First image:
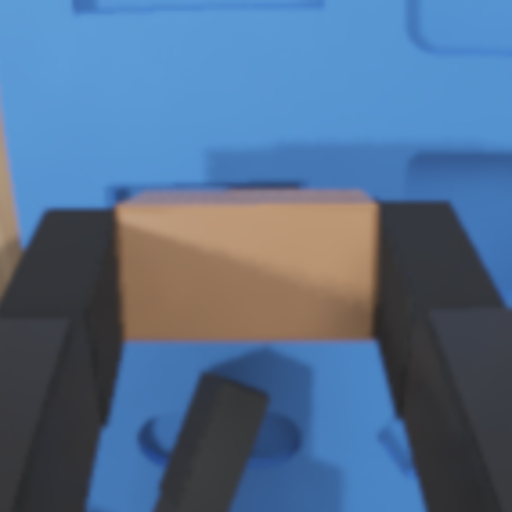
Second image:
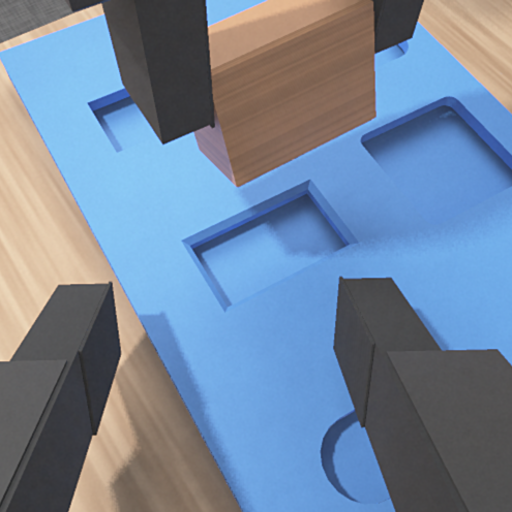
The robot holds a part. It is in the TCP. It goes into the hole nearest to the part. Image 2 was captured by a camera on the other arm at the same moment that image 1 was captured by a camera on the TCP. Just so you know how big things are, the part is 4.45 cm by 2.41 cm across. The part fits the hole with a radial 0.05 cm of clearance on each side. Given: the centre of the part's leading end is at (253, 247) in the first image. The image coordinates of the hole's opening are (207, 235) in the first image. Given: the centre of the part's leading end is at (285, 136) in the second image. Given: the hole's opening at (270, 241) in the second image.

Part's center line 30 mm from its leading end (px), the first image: (246, 273)
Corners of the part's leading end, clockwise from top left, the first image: (150, 195), (355, 194), (354, 297), (154, 298)
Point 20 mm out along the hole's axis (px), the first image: (204, 277)
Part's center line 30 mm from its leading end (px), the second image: (267, 29)
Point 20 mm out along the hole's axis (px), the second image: (274, 205)
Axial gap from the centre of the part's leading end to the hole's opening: 30 mm
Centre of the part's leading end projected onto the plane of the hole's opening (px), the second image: (278, 198)
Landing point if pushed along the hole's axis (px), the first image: (251, 187)
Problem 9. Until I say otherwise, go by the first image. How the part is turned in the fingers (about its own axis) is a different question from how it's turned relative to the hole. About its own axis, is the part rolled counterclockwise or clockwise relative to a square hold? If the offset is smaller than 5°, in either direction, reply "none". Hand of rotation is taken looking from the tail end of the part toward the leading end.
none
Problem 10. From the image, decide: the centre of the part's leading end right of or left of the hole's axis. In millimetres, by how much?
Right, 10 mm
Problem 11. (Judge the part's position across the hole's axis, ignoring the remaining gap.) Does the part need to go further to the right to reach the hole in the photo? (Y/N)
N
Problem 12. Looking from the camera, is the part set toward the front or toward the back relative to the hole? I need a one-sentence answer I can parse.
It is set toward the front.
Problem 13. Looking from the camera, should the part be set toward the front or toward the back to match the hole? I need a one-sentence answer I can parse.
It should be set toward the back.
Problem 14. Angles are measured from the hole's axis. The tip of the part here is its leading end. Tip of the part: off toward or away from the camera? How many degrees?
Away, 21°
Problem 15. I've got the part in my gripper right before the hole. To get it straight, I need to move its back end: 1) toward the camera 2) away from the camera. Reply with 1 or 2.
2
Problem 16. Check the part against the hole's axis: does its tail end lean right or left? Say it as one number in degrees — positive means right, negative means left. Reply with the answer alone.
-4
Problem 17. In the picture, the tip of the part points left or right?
right
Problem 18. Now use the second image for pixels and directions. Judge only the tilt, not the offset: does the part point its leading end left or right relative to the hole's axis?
Right
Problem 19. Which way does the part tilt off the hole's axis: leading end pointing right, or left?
Right
